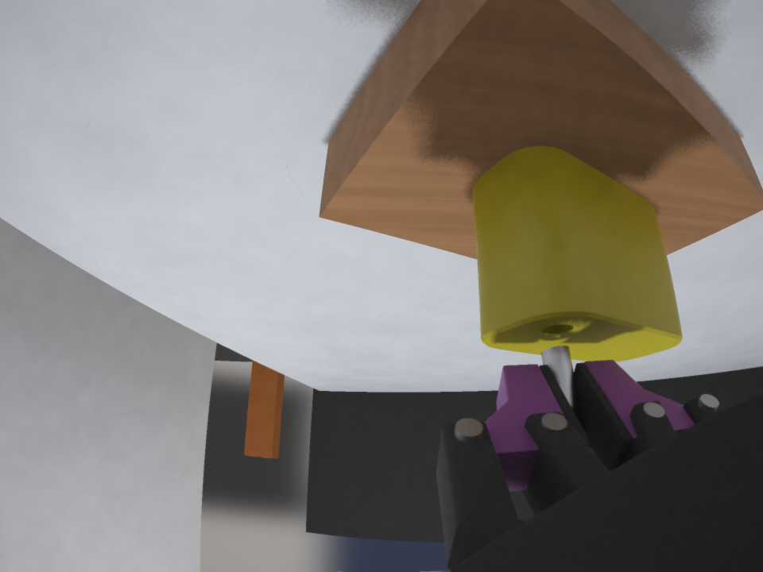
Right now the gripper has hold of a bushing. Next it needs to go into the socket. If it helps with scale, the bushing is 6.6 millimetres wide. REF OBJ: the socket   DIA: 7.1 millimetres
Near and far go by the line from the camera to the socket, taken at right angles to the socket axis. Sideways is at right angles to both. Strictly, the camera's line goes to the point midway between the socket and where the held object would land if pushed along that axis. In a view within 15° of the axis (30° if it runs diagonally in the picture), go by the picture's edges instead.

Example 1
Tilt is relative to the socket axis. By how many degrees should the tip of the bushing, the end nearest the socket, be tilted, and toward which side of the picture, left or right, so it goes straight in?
6° to the right
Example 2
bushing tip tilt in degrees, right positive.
-6
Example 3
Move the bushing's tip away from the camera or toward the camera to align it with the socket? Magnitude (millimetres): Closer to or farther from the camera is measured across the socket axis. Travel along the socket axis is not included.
6.5 mm toward
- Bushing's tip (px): (555, 350)
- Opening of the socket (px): (557, 329)
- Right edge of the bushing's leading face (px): (568, 347)
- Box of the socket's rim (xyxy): [541, 324, 573, 333]
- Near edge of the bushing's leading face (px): (554, 346)
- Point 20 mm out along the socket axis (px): (563, 423)
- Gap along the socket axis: 3.1 mm
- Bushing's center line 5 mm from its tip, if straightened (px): (556, 372)
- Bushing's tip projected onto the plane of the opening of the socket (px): (553, 337)
